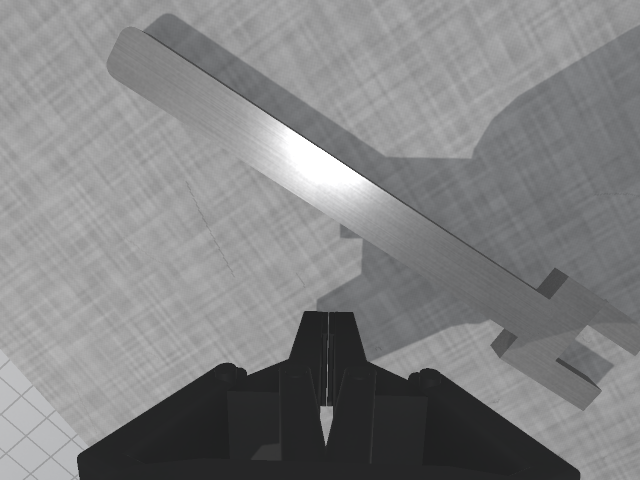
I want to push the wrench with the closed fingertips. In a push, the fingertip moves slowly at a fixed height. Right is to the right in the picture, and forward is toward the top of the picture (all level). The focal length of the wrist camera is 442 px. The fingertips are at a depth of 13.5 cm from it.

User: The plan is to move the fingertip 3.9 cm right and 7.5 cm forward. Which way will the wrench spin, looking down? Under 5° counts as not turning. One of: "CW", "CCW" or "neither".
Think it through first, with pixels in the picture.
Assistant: The push goes from (327, 345) to (477, 85).
In the picture, it goes mostly up.
The center of mass is at (406, 234).
The push's line passes left of the center of mass.
Pushing up, left of the center of mass, turns it clockwise.
Answer: CW
